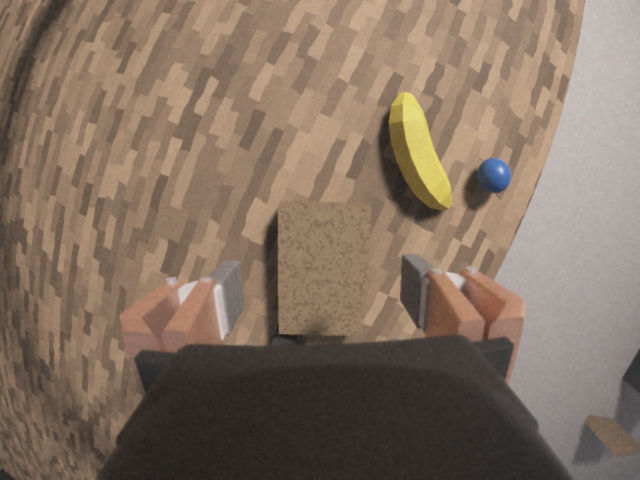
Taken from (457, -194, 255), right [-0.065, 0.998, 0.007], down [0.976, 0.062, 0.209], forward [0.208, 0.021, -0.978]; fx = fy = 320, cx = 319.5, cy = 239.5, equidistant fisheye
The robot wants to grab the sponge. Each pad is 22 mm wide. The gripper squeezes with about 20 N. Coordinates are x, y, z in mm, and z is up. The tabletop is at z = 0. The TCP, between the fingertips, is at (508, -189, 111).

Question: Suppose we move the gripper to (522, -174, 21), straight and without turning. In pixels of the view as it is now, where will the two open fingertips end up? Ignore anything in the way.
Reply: (287, 262) and (388, 258)

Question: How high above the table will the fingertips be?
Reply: 21 mm

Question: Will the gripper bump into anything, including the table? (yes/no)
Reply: yes

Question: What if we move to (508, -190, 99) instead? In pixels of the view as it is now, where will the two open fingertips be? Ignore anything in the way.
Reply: (246, 276) and (393, 271)

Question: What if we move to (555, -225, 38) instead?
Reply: (219, 305) and (320, 303)

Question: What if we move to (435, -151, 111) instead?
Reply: (331, 132) and (486, 136)

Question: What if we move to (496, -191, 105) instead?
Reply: (240, 255) and (396, 250)
